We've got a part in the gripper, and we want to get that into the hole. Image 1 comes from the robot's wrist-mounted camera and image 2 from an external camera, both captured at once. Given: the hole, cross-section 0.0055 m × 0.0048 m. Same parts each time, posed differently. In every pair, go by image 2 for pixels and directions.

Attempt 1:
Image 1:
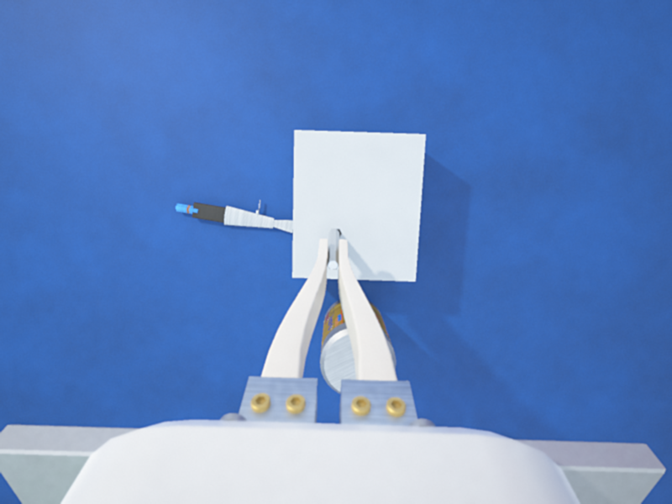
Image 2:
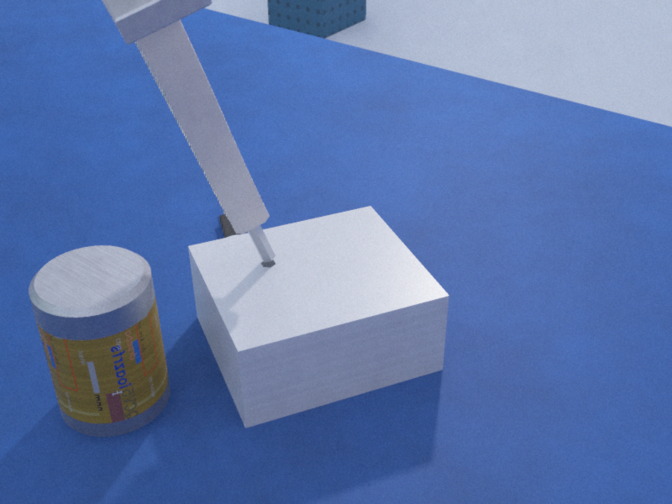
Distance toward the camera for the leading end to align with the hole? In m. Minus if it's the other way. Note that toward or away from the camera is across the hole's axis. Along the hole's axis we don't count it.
0.0015

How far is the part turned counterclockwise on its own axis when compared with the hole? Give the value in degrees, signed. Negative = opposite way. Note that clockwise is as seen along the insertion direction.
6.7
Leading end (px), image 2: (268, 258)
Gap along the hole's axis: 0.0012 m

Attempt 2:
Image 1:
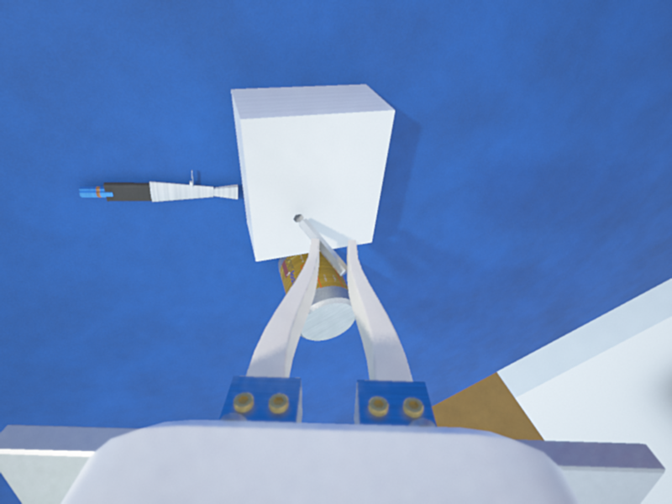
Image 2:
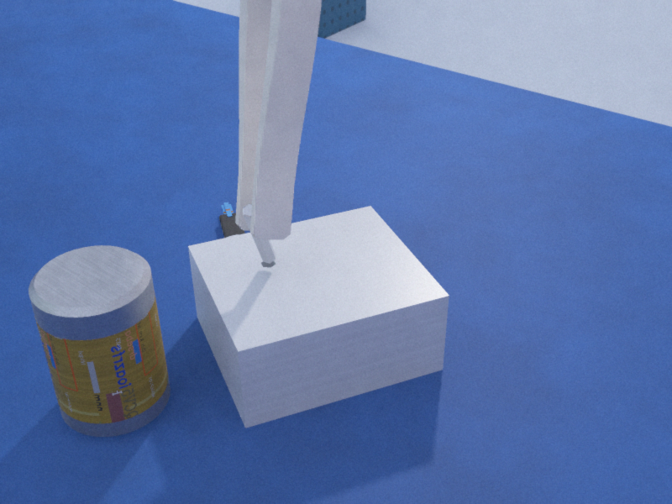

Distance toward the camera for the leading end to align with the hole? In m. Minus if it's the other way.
-0.0010

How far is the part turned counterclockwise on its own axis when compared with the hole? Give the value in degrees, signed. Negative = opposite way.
-15.8
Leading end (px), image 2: (269, 257)
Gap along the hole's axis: 0.0032 m

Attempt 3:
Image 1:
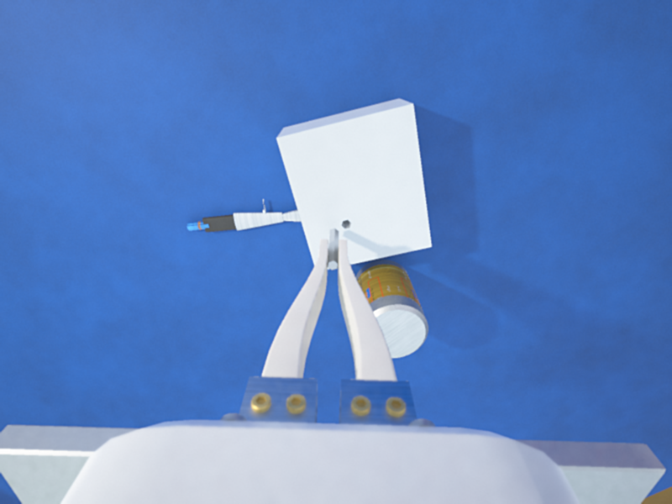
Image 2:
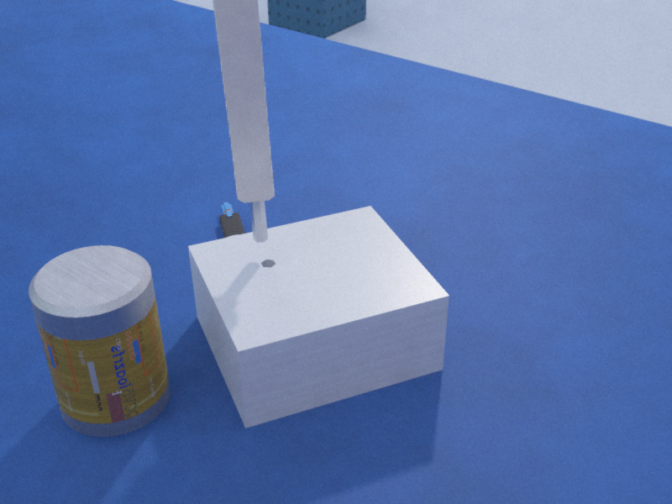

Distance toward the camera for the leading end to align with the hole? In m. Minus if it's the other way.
0.0065

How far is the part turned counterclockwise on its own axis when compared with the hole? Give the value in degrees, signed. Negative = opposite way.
7.8
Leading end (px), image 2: (260, 239)
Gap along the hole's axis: 0.0060 m

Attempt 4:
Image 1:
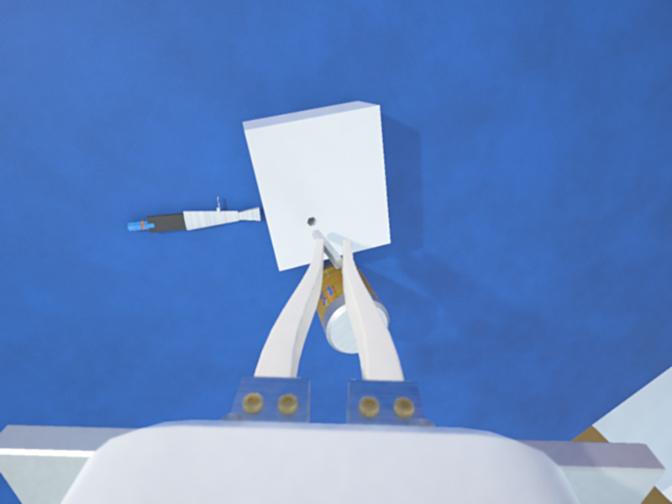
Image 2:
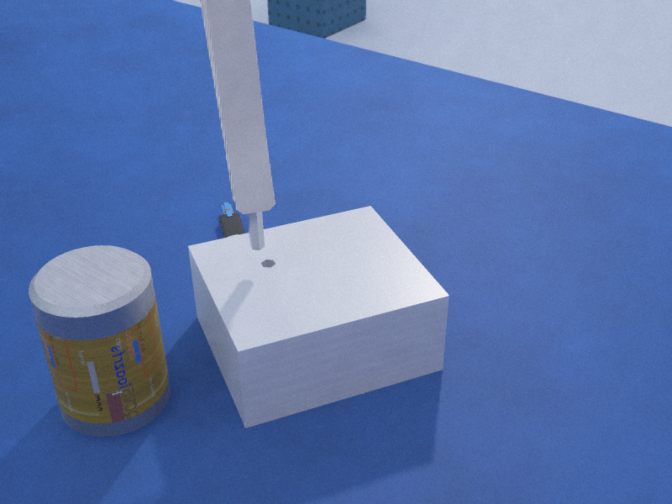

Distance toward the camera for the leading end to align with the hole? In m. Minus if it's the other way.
-0.0009

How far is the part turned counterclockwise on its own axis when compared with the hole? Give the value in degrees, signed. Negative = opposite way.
-0.8
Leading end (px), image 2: (257, 246)
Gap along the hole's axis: 0.0081 m

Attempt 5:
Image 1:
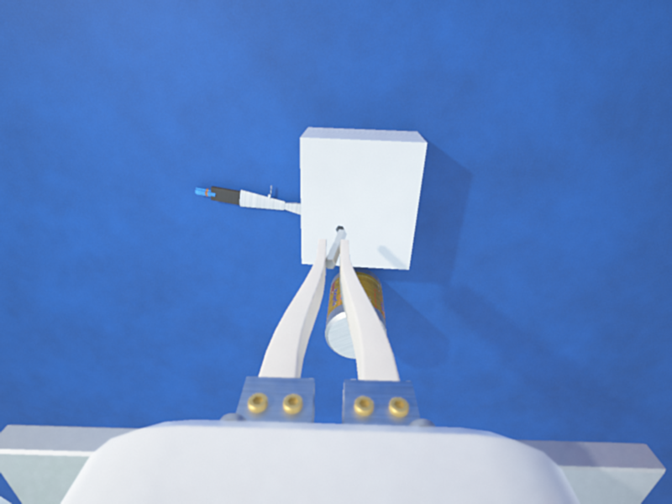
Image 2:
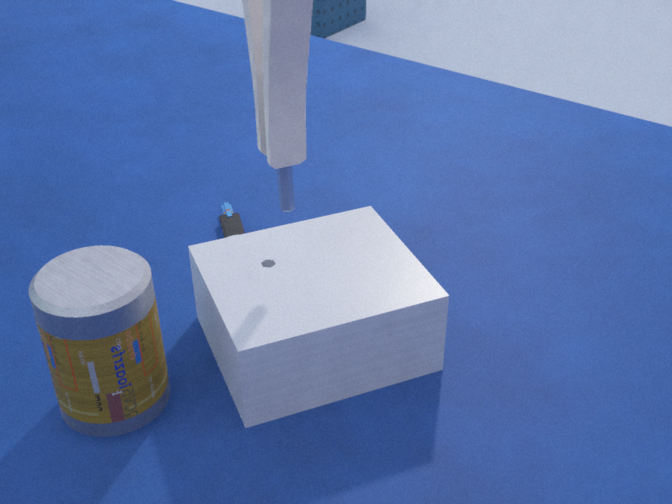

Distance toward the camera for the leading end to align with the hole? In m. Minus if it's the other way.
0.0007

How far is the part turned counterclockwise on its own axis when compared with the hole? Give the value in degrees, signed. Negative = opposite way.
3.6
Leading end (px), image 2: (287, 209)
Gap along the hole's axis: 0.0214 m

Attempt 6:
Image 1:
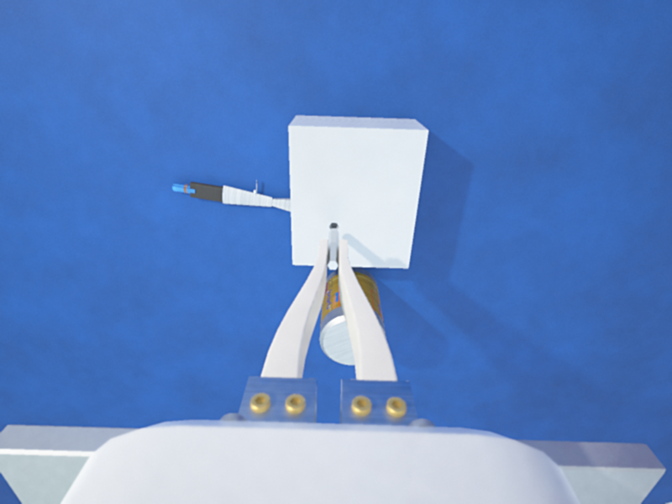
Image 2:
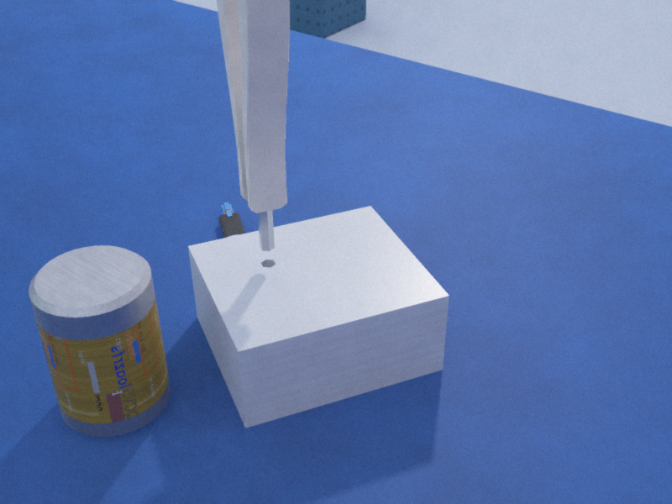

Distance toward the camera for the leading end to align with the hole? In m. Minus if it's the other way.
0.0000

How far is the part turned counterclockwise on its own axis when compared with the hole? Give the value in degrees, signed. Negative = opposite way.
0.0
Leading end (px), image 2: (267, 248)
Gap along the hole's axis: 0.0066 m
